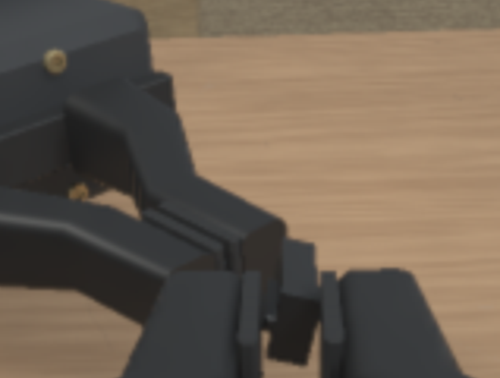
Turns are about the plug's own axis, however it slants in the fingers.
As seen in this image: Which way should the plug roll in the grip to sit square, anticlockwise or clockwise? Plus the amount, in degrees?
14° anticlockwise
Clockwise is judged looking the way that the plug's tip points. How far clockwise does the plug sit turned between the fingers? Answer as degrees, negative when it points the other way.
14
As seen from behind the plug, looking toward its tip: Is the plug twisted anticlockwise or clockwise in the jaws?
Clockwise
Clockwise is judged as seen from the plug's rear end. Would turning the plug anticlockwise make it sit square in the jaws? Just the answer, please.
Yes
